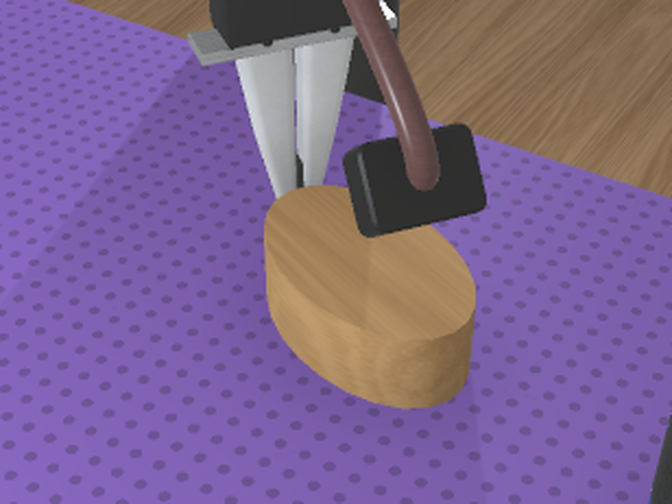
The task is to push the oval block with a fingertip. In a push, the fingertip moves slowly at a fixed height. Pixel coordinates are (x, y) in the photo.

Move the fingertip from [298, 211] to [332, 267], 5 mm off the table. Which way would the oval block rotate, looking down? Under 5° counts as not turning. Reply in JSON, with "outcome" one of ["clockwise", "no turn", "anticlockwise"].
{"outcome": "no turn"}
